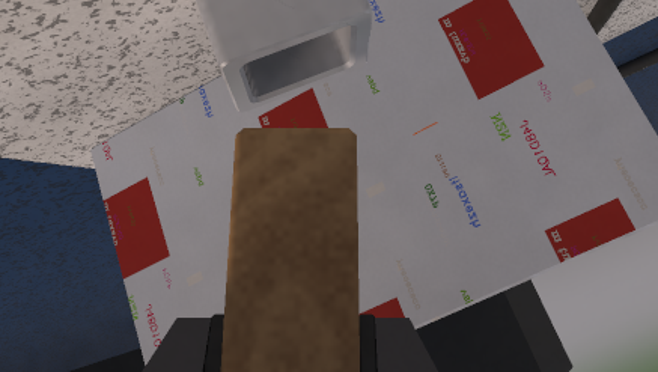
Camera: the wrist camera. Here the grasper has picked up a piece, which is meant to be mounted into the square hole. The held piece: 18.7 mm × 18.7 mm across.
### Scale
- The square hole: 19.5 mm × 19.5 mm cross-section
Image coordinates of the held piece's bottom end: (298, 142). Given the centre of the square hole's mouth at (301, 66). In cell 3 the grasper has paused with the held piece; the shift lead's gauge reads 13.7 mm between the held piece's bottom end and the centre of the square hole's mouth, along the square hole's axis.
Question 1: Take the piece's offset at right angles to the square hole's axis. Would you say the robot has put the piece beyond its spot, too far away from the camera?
No
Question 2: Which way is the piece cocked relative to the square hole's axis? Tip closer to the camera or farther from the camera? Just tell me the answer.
farther
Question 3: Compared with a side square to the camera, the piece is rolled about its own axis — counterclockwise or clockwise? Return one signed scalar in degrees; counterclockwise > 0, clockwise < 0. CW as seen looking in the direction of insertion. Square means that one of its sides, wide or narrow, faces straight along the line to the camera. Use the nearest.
3
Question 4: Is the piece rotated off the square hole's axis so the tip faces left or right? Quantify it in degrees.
right, 22°
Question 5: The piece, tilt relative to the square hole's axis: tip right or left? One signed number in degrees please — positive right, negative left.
22
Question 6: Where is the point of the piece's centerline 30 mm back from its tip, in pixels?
(294, 343)
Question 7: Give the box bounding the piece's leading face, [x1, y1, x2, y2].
[243, 128, 349, 154]
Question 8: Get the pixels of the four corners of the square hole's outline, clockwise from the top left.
(243, 66), (353, 25), (350, 66), (254, 102)
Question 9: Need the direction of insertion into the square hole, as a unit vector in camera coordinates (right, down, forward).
[-0.37, -0.84, 0.40]
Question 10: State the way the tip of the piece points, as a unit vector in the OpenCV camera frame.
[0.00, -0.90, 0.44]
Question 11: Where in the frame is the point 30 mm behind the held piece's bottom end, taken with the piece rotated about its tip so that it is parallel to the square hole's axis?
(369, 327)
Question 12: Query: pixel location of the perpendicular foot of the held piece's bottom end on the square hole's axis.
(329, 136)
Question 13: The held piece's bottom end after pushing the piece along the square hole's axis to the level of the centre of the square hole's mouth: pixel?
(270, 69)
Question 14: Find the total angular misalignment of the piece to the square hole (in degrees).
22°
